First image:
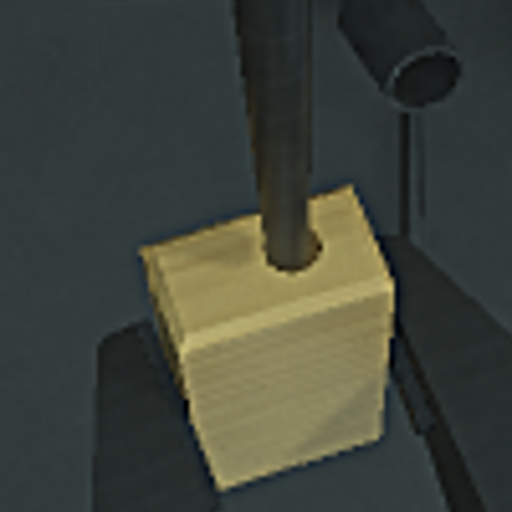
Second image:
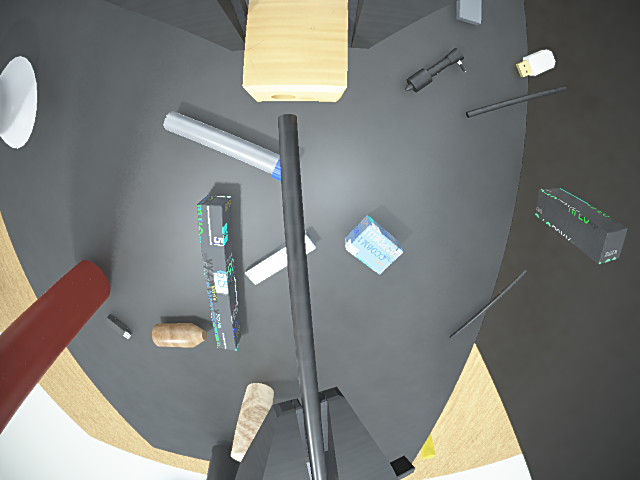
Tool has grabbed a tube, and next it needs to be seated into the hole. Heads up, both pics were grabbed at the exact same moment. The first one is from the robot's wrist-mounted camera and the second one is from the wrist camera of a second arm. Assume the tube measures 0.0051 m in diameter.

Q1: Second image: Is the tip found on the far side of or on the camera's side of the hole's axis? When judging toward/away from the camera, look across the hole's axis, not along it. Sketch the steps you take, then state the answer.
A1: The second image: tip at (287,117), hole at (283,97)
The first image: tip at (287,246), hole at (291,247)
Let g be the gap along the axis, d the offset away from the second image's camera, and s the offset to the right in the second image
s ≈ 1.2 mm
In the second image it looks 5.7 mm out along the axis: 0.98 g + 0.21 d = 5.7
In the first image it looks 0.2 mm out along the axis: 0.5 g + 0.85 d - 0.19 s = 0.2
Solving: g = 6.5 mm, d = -3.3 mm
Answer: camera's side

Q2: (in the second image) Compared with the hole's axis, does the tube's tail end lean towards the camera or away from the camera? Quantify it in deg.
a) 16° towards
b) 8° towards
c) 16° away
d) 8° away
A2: a

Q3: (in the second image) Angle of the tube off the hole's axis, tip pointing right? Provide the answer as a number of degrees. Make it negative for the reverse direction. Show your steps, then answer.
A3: Tip at (287,117)
50 mm back along its center line: (301,308)
If it were straight, that would be at (287,291)
The difference has a component of 11.9 px right
At about 3.59 px/mm, that's 11.9 / 3.59 = 3.3 mm
Its tail end leans asin(3.3 / 50) = 4° that way, so its tip points left
Answer: -4
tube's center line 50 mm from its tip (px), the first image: (279,111)
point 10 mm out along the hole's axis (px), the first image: (290,204)
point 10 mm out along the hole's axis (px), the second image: (282,131)
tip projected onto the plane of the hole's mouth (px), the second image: (288,94)
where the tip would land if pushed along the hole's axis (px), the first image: (288,273)
